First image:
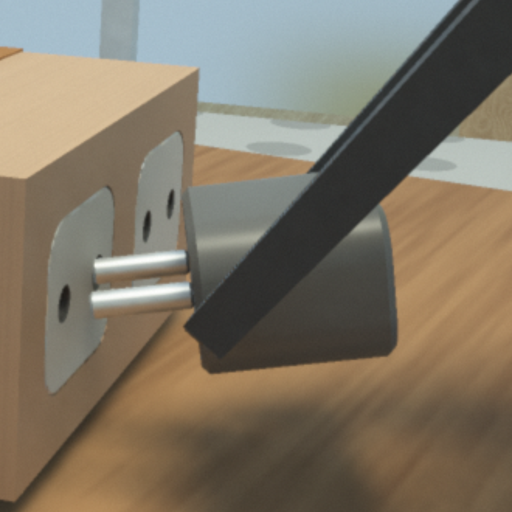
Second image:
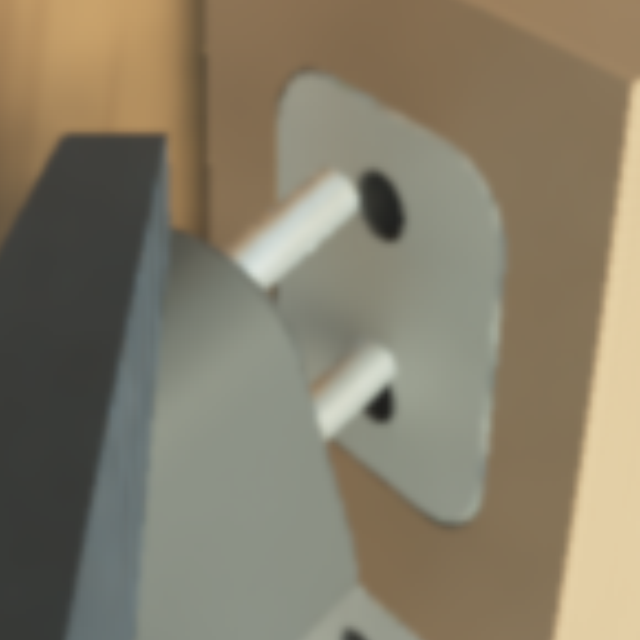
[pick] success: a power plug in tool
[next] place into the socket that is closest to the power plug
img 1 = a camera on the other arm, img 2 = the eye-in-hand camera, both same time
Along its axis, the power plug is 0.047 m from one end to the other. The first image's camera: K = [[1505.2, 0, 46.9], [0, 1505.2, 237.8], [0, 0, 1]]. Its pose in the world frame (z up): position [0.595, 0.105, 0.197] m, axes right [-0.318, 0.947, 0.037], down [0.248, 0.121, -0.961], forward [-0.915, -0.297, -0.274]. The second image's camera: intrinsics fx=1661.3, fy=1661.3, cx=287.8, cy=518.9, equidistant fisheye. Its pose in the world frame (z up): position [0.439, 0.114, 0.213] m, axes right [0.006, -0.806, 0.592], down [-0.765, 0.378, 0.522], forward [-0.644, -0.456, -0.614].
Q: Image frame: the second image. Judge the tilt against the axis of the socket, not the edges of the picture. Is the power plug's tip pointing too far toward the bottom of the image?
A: No

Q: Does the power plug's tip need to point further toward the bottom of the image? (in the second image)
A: Yes

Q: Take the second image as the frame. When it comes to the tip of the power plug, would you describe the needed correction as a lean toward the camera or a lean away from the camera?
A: Away

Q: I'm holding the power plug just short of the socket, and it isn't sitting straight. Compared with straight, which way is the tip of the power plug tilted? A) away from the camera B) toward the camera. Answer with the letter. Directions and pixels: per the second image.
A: B

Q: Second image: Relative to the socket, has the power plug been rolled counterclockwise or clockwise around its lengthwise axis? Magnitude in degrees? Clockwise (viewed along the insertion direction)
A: 0.6° counterclockwise

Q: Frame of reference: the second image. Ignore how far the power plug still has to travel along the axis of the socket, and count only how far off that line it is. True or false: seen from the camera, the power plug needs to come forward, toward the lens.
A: False

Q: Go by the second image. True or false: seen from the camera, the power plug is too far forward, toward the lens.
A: True
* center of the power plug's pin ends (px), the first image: (92, 288)
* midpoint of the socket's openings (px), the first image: (81, 287)
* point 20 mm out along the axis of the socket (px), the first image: (197, 303)
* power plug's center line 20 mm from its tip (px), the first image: (213, 275)
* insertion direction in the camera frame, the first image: [-0.95, -0.12, 0.30]
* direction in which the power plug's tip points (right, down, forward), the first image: [-0.99, 0.11, 0.08]
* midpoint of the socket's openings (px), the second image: (376, 301)
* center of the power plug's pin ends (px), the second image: (361, 274)
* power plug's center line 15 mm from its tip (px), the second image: (238, 385)
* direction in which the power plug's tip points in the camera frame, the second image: [0.67, -0.65, 0.36]
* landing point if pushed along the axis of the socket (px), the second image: (391, 263)
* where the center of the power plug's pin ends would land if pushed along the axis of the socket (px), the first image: (73, 285)

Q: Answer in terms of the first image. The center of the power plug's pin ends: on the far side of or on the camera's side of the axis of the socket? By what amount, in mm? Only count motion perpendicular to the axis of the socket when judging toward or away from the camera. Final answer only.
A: 5 mm to the camera's side

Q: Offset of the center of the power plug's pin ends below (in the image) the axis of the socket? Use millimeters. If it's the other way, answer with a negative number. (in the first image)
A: 0

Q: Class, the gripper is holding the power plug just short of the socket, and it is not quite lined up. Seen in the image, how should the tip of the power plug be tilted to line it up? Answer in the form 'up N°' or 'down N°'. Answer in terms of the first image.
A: up 13.9°

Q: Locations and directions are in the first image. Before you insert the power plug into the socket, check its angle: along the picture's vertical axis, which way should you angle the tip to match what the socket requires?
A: Up
